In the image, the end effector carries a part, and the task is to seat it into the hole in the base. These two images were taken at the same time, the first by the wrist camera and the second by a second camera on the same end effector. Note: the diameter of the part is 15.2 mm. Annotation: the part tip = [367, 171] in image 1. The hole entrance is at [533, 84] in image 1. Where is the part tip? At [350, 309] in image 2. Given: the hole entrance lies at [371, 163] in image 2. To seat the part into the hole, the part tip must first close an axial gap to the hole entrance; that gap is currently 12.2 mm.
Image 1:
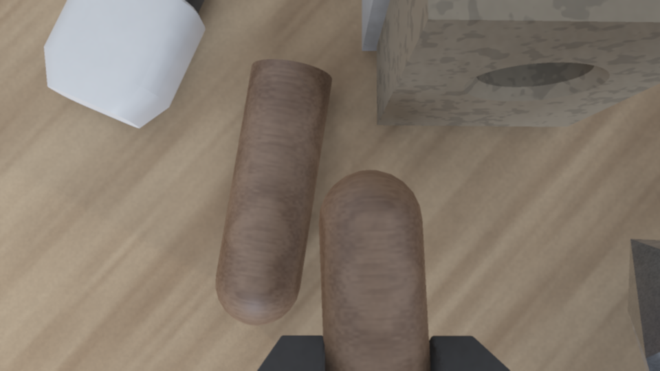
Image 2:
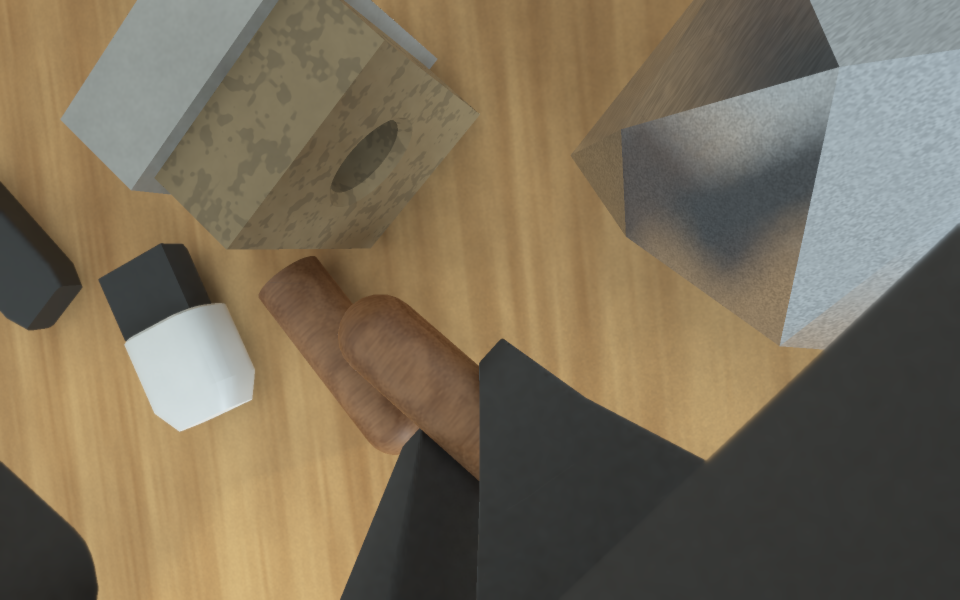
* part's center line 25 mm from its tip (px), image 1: [375, 342]
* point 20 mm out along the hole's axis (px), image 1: [538, 223]
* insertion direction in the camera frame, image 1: [0.01, -0.99, 0.11]
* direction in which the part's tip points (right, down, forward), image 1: [-0.04, -1.00, 0.09]
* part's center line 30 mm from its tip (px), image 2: [474, 418]
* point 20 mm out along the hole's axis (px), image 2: [455, 241]
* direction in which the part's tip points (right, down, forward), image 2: [-0.76, -0.64, 0.12]
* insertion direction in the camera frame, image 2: [-0.72, -0.68, 0.13]
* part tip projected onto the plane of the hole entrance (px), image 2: [304, 264]
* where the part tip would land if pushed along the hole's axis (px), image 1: [367, 90]
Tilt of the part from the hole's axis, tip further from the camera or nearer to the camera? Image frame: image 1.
nearer
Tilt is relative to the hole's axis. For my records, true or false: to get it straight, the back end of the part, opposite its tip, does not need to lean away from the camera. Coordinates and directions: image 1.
True
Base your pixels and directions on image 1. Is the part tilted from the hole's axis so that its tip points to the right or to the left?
left
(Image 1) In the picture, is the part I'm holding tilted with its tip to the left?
Yes
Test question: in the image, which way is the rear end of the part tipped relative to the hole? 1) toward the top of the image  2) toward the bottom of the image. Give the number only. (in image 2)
1
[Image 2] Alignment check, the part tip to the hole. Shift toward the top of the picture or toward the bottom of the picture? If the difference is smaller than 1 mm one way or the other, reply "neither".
up
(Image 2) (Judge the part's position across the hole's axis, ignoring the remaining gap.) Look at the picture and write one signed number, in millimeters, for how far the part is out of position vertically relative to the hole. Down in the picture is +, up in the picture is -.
+21.3 mm
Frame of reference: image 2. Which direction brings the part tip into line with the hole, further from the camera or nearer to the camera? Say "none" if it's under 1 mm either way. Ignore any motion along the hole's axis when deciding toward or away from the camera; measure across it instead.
nearer
